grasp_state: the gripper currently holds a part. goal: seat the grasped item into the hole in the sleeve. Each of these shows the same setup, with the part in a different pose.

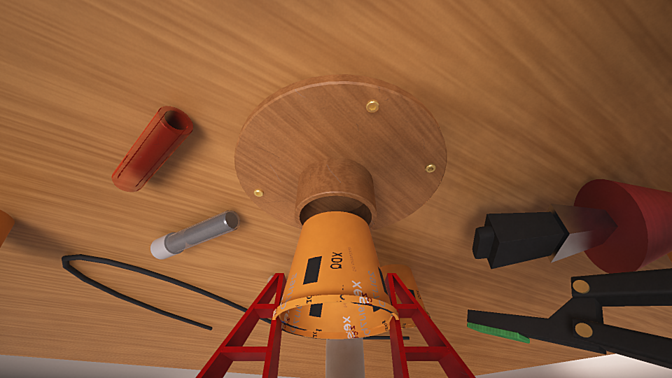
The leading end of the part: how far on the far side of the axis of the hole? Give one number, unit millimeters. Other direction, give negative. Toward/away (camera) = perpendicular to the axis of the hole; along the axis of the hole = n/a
0.0

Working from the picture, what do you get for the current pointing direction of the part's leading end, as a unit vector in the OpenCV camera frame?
[0.00, -0.77, 0.64]

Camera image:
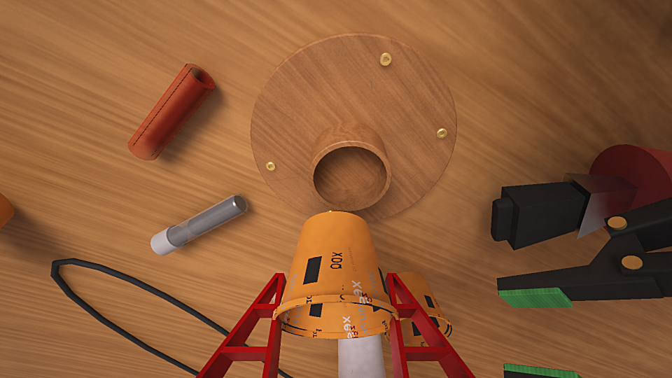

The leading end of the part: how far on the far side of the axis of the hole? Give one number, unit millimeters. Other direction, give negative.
16.8

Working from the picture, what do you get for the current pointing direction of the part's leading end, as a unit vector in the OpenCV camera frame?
[0.00, -0.77, 0.64]

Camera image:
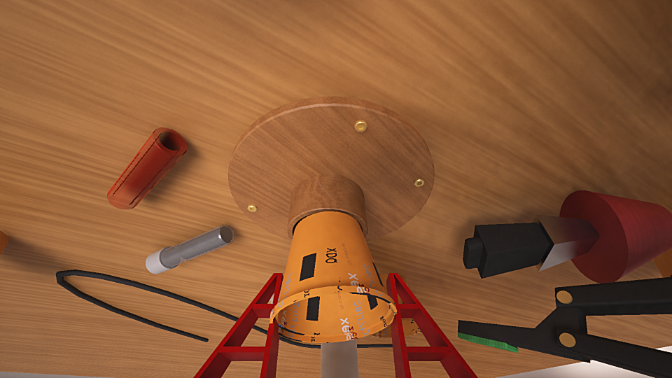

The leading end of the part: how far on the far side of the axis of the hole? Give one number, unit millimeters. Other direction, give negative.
-5.2

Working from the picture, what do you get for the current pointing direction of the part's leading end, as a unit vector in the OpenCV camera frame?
[-0.08, -0.71, 0.70]

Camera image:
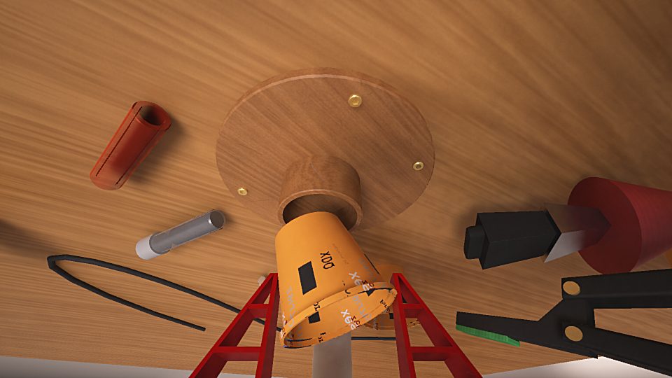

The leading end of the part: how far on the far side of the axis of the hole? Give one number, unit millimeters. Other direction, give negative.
3.7

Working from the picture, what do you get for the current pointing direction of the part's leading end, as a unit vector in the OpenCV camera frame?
[-0.37, -0.72, 0.59]
